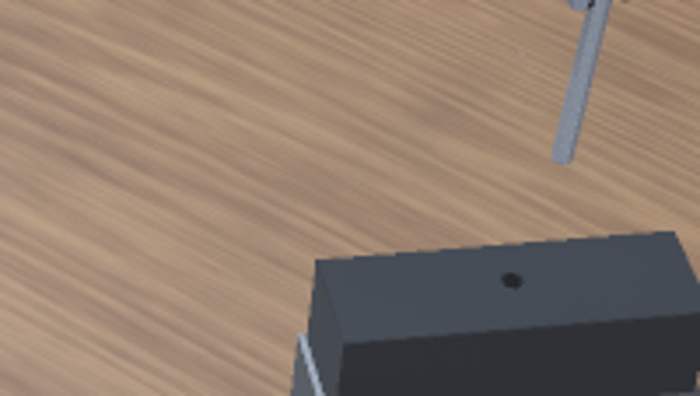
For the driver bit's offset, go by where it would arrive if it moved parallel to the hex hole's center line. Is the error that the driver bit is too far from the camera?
Yes
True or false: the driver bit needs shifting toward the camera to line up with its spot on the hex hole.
True
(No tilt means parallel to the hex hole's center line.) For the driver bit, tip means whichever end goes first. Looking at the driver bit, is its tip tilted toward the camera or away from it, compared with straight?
toward
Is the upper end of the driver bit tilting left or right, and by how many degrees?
Right, 2.6 degrees
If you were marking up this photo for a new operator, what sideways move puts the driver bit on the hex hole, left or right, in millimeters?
Left, 5.1 mm
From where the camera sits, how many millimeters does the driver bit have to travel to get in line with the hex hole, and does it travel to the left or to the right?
5.1 mm, to the left
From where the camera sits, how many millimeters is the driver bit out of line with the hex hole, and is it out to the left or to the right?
5.1 mm, to the right
